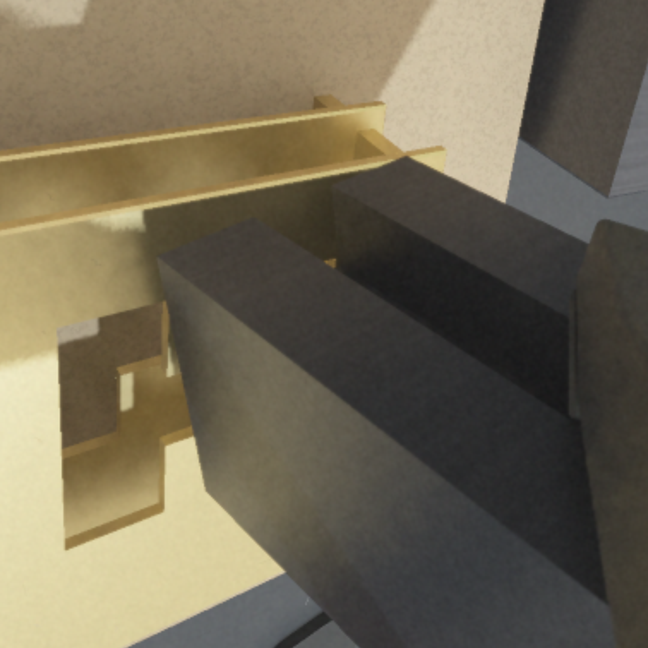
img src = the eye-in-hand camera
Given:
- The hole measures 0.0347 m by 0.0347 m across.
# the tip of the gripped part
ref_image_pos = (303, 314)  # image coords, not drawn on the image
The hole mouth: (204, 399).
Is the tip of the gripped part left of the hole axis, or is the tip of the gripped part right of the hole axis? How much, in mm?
Right, 15.7 mm
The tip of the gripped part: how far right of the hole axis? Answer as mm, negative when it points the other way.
15.7
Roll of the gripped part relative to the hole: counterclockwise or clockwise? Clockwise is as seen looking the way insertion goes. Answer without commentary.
Counterclockwise
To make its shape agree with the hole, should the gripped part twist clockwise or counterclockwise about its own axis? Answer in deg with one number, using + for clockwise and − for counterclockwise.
8
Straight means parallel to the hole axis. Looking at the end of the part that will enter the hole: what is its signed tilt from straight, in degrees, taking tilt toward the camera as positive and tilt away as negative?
-3°
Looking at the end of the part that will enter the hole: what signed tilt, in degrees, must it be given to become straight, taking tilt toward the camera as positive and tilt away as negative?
3°
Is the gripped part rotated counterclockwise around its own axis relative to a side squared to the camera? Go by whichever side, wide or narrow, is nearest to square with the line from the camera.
No
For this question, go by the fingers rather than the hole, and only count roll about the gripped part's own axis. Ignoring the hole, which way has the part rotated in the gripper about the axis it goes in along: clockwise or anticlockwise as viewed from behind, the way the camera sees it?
anticlockwise
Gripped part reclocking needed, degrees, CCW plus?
-17°
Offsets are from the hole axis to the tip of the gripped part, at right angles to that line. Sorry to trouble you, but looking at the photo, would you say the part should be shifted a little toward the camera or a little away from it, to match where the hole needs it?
away
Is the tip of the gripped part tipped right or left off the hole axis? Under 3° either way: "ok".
Left
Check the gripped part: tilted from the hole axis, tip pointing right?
No
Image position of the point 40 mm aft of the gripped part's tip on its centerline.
(527, 473)
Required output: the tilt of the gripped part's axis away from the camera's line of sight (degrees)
44°
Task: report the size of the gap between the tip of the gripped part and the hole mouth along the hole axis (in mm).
5.8 mm
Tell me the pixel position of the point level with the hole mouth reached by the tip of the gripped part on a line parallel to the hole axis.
(282, 290)
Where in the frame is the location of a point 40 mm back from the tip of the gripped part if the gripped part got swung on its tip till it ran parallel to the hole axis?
(493, 525)
